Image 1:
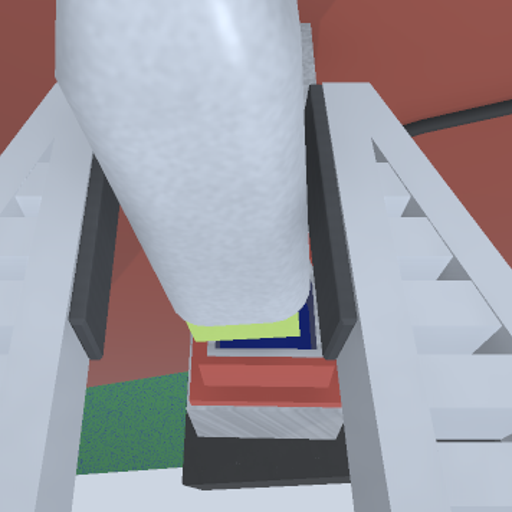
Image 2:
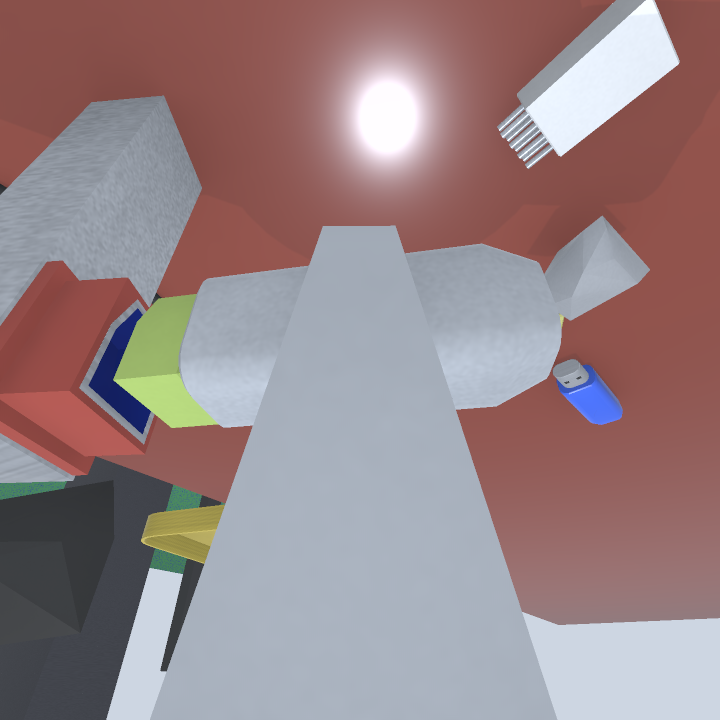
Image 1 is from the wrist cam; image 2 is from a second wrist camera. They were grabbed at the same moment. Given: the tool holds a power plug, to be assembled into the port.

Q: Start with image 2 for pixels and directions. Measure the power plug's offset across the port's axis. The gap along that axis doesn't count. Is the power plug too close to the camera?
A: Yes.

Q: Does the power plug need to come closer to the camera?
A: No.

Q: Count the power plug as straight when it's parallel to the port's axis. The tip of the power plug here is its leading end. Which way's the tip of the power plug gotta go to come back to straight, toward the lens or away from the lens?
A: Toward

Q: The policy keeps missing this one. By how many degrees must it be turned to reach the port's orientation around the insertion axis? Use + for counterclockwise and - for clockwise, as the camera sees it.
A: -2°

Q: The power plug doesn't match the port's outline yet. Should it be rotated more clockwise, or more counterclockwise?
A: It should be rotated more clockwise.

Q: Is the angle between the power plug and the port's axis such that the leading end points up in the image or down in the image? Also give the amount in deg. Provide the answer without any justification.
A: Down, 3°

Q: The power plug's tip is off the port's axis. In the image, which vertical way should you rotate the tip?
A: Up

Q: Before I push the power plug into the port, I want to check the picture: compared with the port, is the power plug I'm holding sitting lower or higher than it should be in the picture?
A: higher

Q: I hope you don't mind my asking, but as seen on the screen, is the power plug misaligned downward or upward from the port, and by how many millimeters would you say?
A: Upward, 1 mm
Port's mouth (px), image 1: (264, 294)
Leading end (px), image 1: (245, 284)
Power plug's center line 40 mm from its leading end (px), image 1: (185, 35)
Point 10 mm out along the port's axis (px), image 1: (264, 259)
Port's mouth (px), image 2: (136, 367)
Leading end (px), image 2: (159, 359)
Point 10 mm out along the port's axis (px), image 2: (205, 363)
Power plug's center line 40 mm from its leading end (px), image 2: (464, 328)
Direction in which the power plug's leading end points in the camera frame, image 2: [-0.99, 0.09, 0.12]
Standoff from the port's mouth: 5 mm
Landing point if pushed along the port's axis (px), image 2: (125, 361)
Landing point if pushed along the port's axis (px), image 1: (246, 299)
